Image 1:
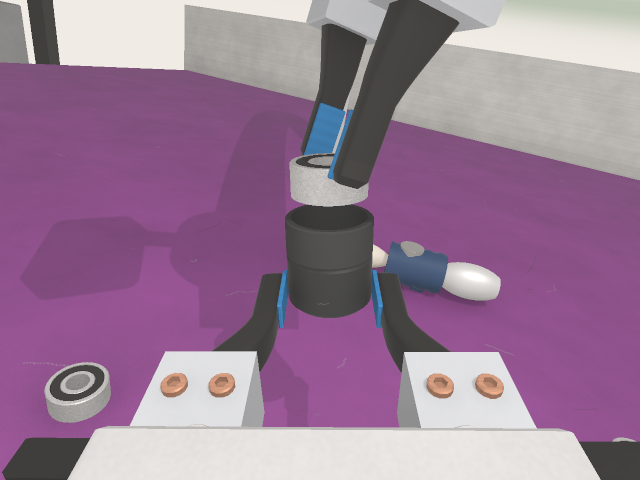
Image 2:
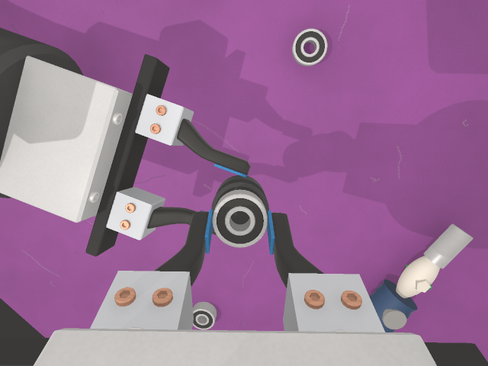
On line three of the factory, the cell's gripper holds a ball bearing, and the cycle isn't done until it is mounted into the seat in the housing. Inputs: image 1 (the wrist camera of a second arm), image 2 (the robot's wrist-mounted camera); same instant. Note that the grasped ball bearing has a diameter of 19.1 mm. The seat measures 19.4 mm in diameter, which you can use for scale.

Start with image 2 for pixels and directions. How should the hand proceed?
It's lined up and straight, so guide it straight in.
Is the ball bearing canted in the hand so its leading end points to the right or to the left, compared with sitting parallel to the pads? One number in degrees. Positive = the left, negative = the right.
0.0
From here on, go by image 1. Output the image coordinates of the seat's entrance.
x=329, y=215
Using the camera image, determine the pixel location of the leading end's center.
x=329, y=194
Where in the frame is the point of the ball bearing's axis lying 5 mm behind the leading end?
x=329, y=174
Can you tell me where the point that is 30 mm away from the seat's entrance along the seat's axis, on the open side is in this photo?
x=328, y=90
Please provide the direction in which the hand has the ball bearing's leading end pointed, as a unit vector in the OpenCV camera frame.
[0.02, 0.92, 0.38]
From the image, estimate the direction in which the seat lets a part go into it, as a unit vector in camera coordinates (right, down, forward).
[0.02, 0.92, 0.38]
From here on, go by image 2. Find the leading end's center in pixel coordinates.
x=240, y=215
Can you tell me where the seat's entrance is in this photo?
x=240, y=211
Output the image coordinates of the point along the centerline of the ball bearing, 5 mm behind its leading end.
x=240, y=218
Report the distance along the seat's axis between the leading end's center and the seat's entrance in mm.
6 mm
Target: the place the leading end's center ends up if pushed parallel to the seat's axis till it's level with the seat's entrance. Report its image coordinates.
x=240, y=211
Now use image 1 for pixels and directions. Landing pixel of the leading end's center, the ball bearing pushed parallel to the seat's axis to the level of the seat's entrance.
x=329, y=215
